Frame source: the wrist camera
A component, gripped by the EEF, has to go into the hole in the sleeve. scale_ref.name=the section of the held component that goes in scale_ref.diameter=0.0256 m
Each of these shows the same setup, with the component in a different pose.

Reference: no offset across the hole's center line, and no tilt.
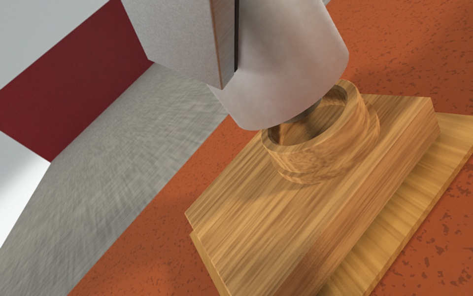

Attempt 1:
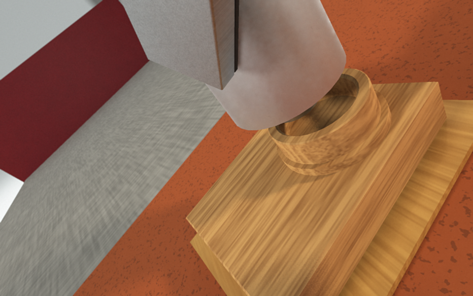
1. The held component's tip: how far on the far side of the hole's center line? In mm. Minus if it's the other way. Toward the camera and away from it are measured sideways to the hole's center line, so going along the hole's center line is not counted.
1.7
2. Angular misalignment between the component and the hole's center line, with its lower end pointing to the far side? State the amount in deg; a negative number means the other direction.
2
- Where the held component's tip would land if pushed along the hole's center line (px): (298, 109)

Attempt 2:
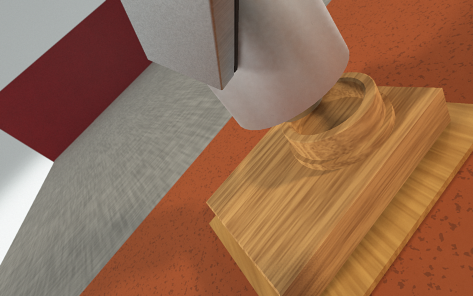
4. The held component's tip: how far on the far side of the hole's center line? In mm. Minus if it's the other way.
-6.8
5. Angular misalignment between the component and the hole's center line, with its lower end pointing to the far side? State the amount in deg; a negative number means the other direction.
0
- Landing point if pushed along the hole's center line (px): (312, 123)

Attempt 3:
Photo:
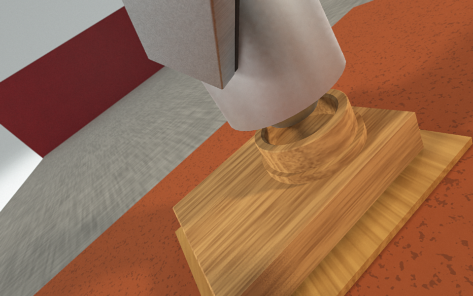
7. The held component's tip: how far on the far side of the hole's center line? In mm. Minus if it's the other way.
-5.5
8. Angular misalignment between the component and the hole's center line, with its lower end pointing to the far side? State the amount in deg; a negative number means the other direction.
1
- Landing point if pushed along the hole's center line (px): (299, 124)

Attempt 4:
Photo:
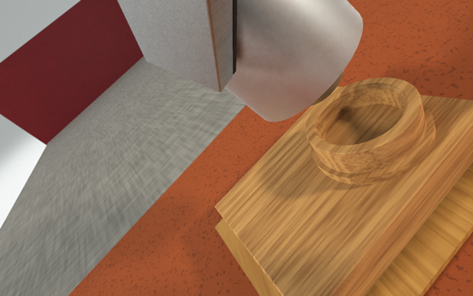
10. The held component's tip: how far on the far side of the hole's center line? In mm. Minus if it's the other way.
3.9
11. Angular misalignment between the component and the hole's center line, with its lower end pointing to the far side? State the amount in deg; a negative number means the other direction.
2
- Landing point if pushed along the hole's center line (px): (335, 114)

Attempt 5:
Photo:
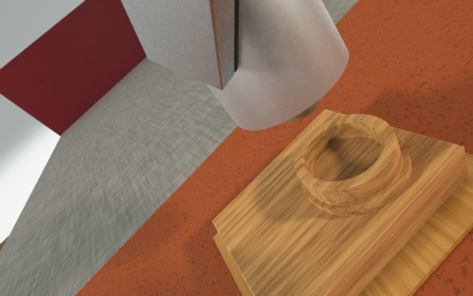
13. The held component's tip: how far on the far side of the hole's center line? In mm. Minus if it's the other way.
4.4
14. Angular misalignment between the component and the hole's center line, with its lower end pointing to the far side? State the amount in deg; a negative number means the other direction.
-2
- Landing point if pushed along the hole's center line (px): (323, 147)

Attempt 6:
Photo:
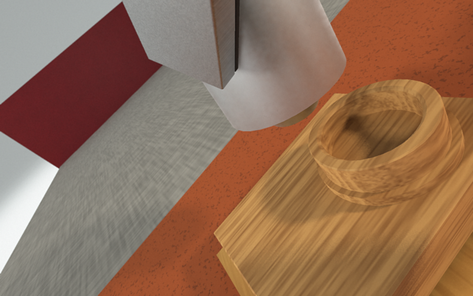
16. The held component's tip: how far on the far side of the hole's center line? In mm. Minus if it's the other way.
12.5
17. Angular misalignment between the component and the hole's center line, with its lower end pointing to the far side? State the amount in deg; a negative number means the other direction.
-1
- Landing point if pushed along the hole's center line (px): (307, 128)

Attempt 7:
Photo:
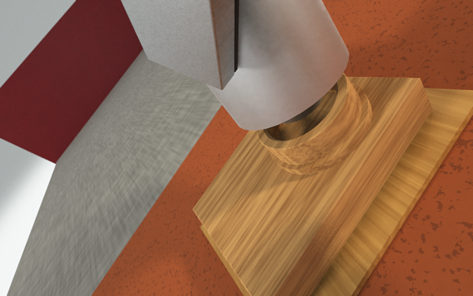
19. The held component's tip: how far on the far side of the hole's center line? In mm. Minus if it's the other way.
-2.6
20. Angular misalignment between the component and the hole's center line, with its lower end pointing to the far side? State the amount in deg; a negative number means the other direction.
-5
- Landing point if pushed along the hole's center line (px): (300, 107)
